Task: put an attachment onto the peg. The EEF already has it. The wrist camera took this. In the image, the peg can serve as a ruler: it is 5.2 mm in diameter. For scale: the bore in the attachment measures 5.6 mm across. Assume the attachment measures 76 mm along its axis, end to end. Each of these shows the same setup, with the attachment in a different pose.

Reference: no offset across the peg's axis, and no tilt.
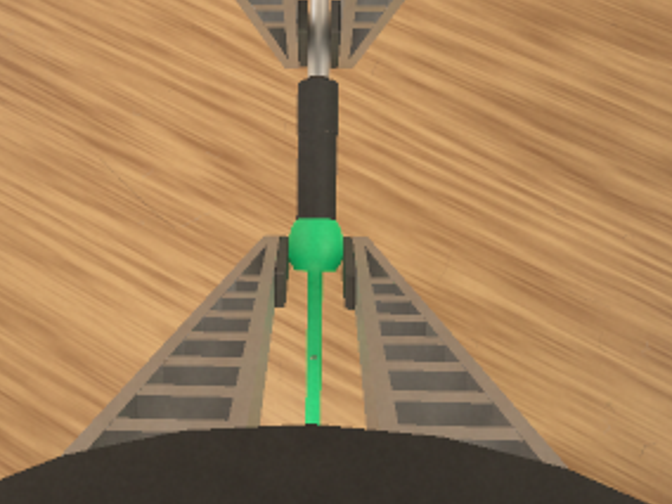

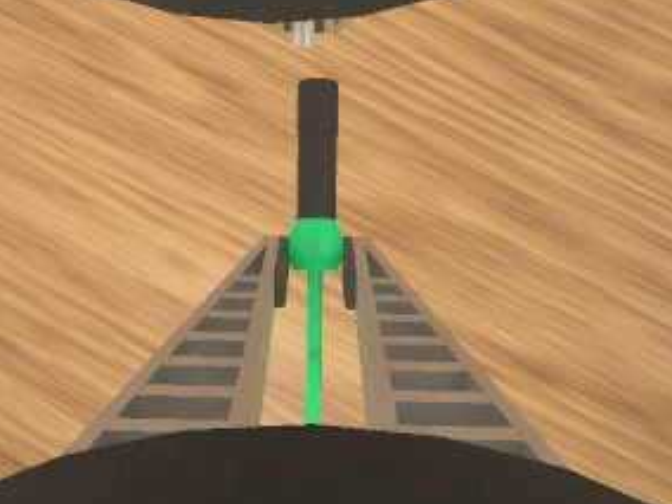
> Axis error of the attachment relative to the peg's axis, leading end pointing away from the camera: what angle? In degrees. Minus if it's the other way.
9
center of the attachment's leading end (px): (318, 83)

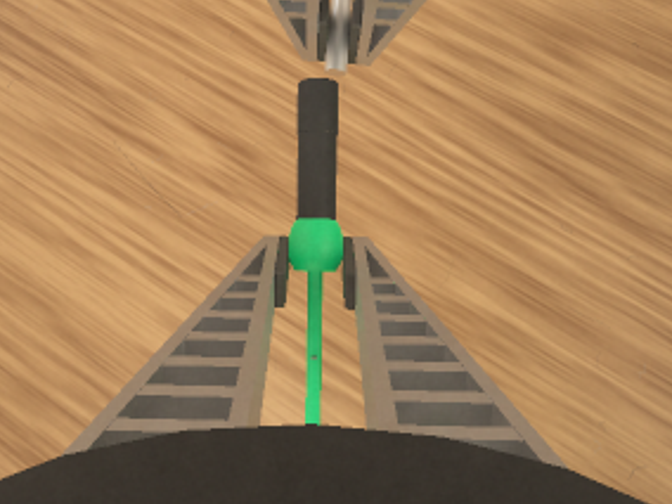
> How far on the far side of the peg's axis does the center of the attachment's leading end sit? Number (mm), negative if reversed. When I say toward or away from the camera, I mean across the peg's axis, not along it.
0
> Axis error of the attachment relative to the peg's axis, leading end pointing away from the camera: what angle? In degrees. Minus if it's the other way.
0
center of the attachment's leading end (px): (318, 83)

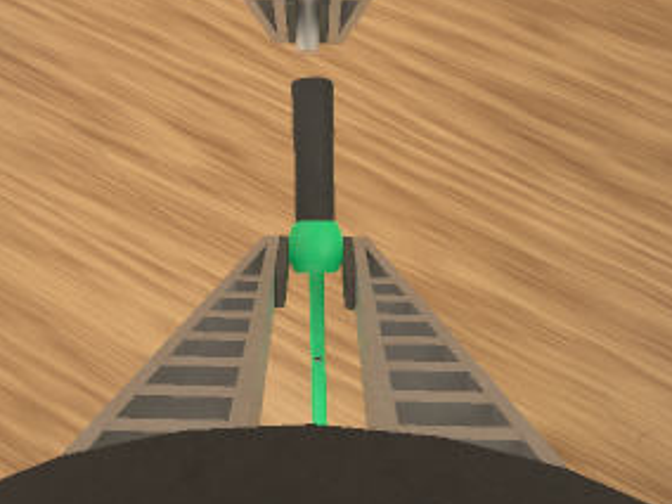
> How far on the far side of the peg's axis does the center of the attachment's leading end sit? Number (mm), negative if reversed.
1
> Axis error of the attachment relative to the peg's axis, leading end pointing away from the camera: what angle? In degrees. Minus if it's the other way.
-3
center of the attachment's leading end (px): (312, 82)

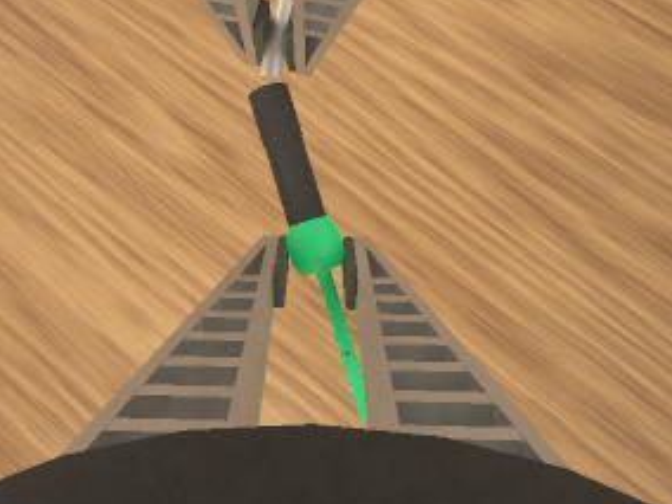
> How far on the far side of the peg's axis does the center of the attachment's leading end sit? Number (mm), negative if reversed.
-1
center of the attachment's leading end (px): (267, 90)

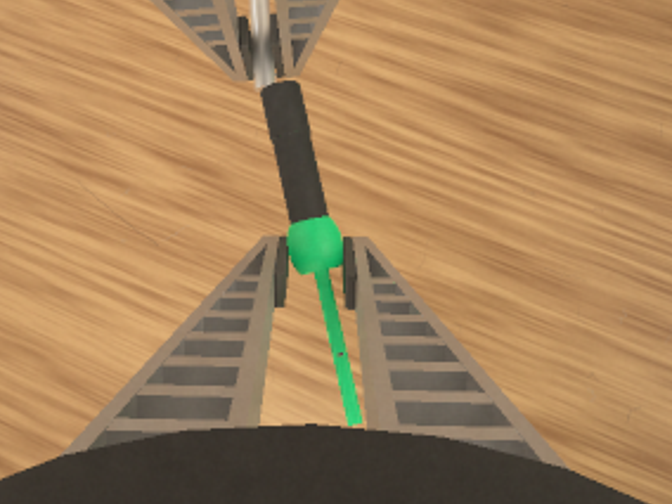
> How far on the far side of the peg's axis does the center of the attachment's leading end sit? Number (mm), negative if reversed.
-7
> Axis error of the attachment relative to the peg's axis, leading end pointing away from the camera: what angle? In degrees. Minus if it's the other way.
0
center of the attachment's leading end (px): (279, 87)

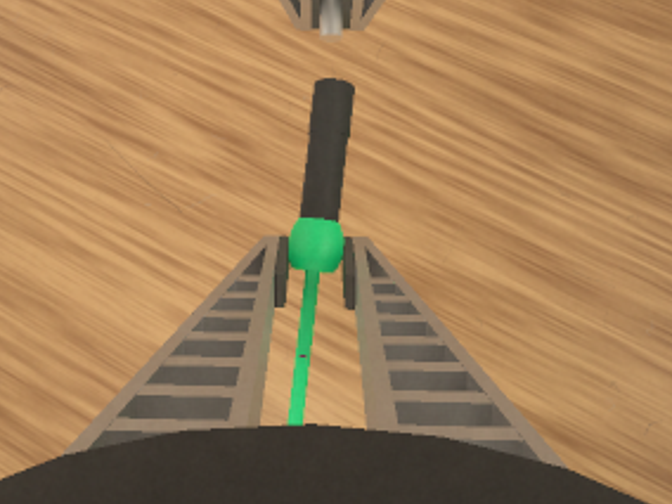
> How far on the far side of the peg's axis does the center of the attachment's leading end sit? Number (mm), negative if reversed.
0
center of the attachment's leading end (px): (334, 84)

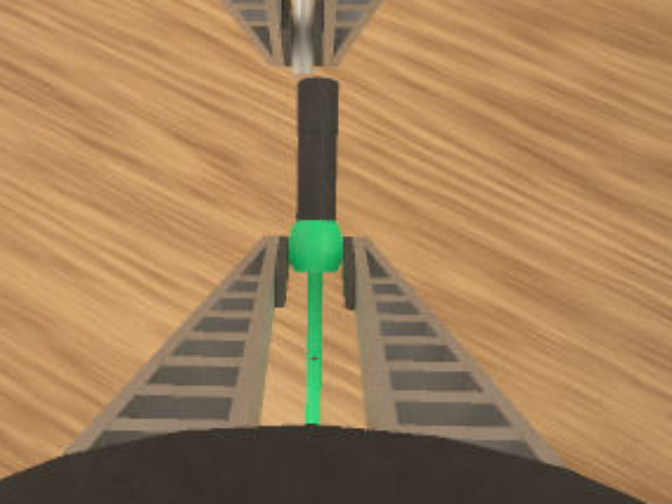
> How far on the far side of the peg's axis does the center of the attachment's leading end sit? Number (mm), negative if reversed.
-4
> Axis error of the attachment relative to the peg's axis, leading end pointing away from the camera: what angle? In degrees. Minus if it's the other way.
-2
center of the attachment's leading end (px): (318, 82)
